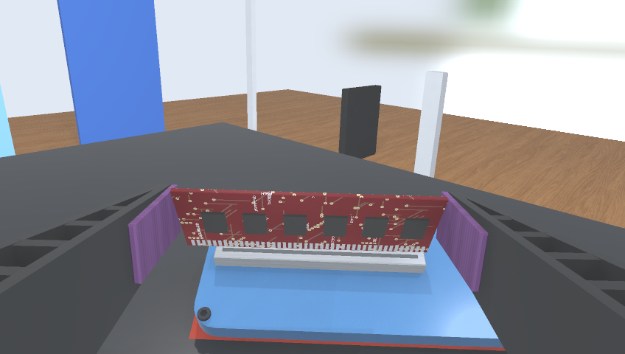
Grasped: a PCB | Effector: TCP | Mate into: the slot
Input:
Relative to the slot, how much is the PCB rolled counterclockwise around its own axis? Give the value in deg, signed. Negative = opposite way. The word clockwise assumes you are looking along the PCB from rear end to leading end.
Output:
1
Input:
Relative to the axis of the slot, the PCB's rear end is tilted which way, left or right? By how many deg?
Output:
Right, 1°
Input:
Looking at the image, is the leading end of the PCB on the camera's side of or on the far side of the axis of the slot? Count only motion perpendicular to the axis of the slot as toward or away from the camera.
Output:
Camera's side
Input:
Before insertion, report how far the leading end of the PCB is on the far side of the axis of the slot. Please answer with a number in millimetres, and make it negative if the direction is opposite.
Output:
-17.8
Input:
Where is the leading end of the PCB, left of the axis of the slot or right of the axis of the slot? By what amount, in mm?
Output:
Left, 5.2 mm
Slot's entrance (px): (320, 253)
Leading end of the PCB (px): (307, 247)
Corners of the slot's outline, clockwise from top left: (226, 247), (413, 254), (414, 258), (225, 251)
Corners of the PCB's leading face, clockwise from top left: (194, 242), (420, 249), (420, 252), (193, 245)
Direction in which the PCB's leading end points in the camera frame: [-0.03, 0.71, 0.71]
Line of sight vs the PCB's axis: 34°
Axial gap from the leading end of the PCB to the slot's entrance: 30.2 mm
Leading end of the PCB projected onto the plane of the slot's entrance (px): (306, 287)
